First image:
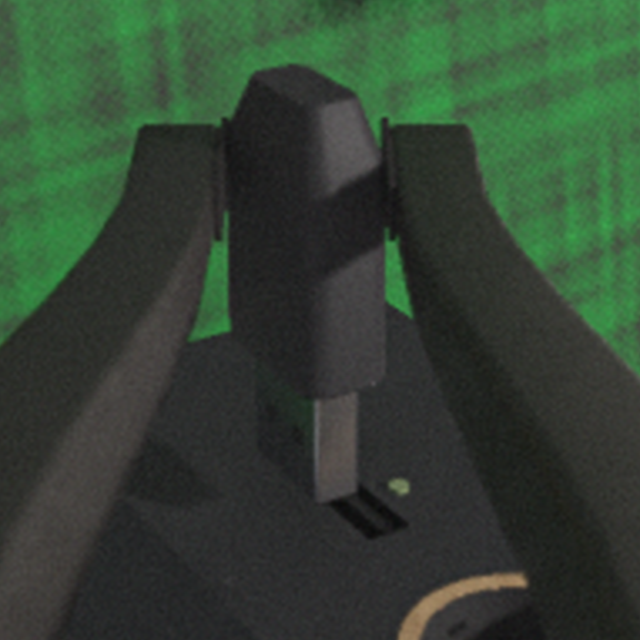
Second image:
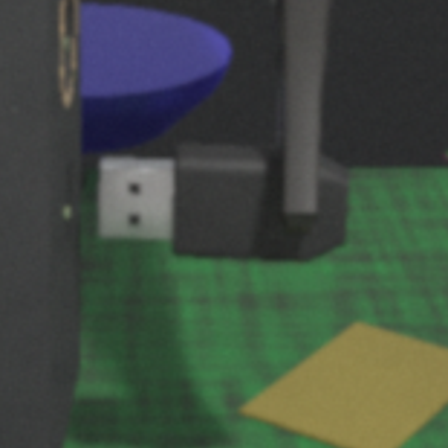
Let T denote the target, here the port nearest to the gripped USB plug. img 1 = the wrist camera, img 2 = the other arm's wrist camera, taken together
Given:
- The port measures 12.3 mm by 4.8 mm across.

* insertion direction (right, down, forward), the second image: [-1.00, -0.03, 0.06]
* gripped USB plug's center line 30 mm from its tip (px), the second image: (287, 205)
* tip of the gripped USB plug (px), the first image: (305, 471)
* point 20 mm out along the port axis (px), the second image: (196, 204)
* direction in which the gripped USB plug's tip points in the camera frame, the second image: [-1.00, -0.04, 0.06]
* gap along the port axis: 4 mm
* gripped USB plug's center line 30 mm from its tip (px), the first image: (304, 180)
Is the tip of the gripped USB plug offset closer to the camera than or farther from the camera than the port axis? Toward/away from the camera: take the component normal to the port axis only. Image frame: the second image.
farther
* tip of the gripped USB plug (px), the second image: (99, 197)
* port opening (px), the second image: (69, 200)
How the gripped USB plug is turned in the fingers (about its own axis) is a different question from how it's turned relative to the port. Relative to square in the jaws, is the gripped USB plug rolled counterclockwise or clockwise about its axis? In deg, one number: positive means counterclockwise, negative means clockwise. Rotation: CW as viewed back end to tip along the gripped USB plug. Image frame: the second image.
31
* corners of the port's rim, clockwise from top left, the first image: (302, 481), (342, 468), (411, 525), (369, 540)
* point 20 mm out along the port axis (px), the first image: (356, 316)
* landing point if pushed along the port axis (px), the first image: (305, 511)
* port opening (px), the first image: (355, 503)
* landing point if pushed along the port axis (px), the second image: (72, 196)
